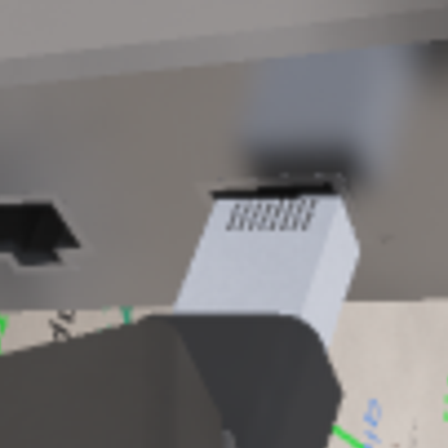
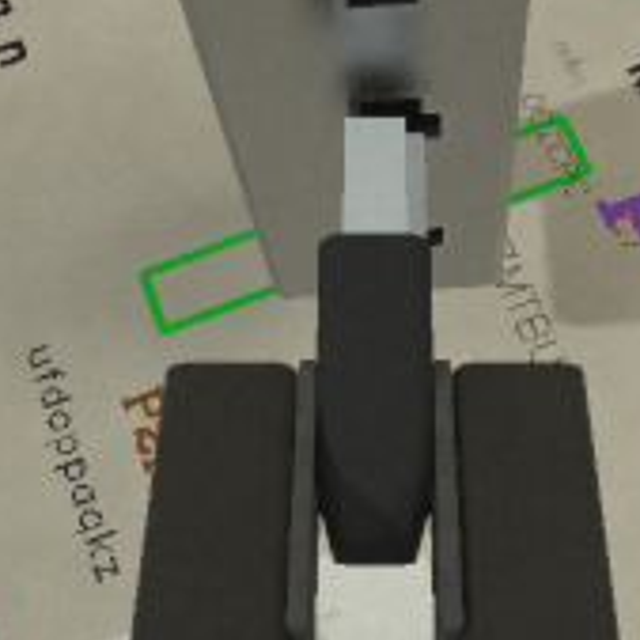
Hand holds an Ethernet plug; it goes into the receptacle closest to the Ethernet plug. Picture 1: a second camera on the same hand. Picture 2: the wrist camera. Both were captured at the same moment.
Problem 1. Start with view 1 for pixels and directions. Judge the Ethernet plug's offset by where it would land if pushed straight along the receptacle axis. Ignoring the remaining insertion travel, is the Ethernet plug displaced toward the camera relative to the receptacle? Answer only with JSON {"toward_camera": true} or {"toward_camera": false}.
{"toward_camera": true}
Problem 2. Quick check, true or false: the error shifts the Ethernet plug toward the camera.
True
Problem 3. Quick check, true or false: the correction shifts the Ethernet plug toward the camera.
False
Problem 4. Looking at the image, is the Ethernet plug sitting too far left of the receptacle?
No
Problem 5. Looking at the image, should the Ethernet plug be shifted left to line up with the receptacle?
Yes
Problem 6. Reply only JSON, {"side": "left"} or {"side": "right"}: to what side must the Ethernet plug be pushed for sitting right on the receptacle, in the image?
{"side": "left"}
